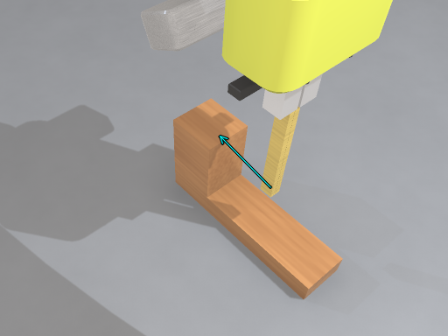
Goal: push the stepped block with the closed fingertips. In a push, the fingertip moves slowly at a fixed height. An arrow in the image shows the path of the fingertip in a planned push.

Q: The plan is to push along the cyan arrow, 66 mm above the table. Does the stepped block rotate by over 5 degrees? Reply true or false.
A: false
